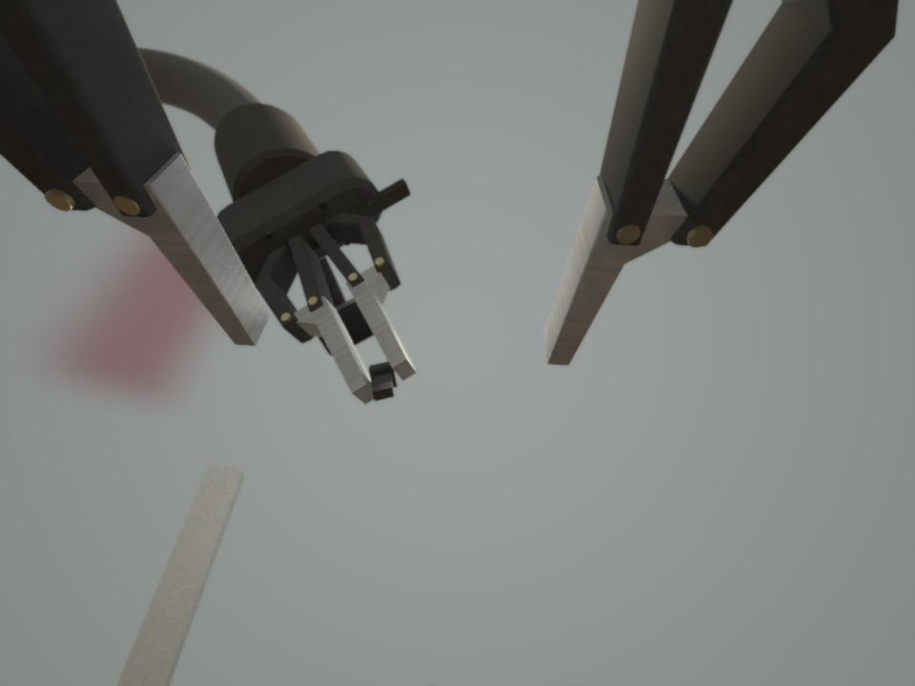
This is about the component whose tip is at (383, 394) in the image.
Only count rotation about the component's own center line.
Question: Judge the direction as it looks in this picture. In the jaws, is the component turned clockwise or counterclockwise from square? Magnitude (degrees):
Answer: 20 degrees clockwise
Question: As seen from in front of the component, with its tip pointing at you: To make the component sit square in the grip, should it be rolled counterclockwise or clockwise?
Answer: Counterclockwise
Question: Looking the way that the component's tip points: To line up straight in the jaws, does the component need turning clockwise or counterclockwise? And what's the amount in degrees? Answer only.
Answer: 20 degrees clockwise
